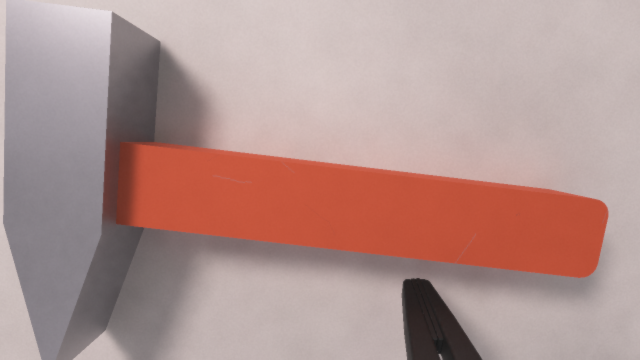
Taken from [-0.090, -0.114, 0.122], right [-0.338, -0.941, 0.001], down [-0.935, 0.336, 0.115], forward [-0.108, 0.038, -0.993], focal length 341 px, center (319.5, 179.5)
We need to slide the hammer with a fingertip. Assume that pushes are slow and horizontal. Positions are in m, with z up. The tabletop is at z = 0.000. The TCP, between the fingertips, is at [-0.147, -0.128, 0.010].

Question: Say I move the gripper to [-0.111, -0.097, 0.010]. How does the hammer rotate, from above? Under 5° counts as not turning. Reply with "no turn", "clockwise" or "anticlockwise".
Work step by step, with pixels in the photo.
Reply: The push goes from [414, 284] to [292, 218].
In the photo, it goes mostly left.
The center of mass is at [111, 167]. Projected to the push's height, it's at [117, 167].
The push's line passes above the center of mass.
Pushing left, above the center of mass, turns it counterclockwise.
Answer: anticlockwise
